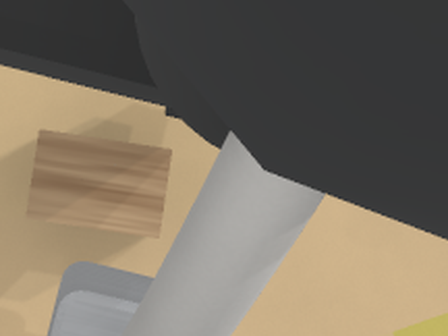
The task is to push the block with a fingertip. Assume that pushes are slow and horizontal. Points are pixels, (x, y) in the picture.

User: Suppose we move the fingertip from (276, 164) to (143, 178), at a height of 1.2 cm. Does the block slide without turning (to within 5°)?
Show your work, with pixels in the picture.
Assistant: In the picture, it goes mostly left.
The center of mass is at (98, 183).
The push's line passes through the center of mass.
Pushing left, through the center of mass, slides it with almost no turn.
Answer: Yes
